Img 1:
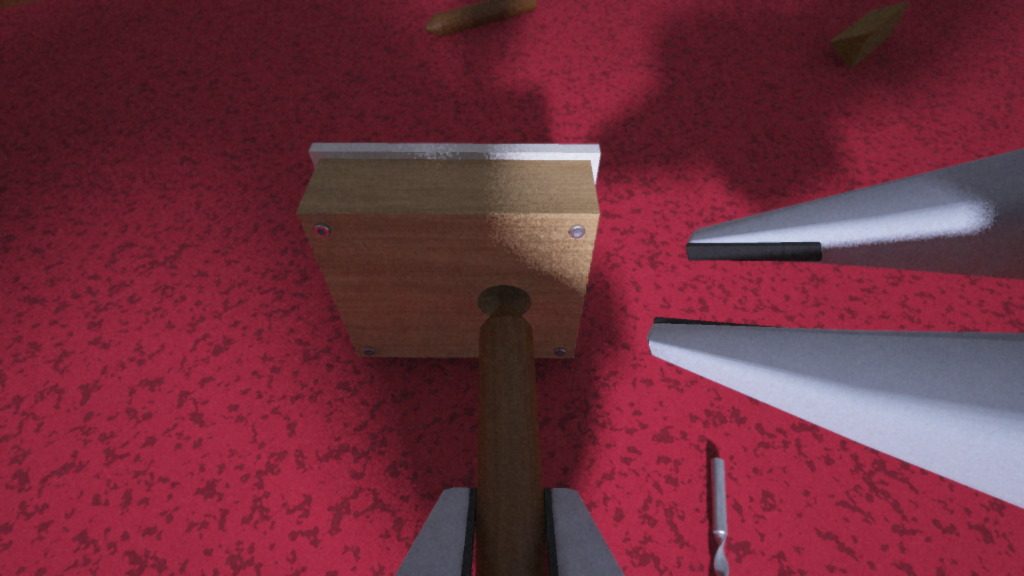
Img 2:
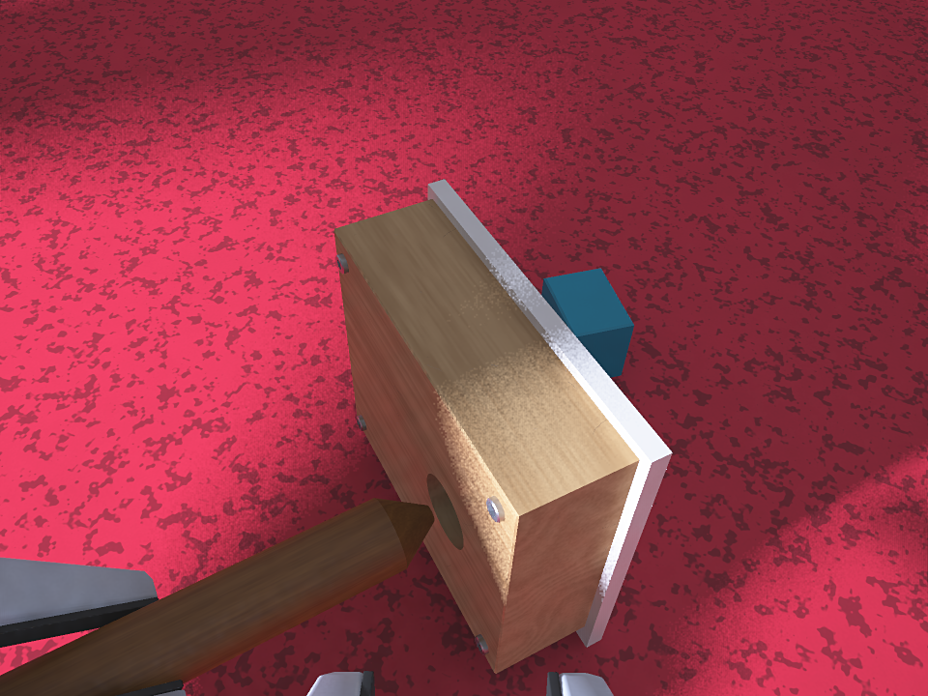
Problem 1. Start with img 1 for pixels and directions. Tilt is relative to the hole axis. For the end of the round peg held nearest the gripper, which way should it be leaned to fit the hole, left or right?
left
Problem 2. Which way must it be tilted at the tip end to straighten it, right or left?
right
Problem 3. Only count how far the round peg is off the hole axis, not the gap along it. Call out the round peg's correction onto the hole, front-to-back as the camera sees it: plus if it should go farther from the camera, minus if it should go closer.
+2.7 mm
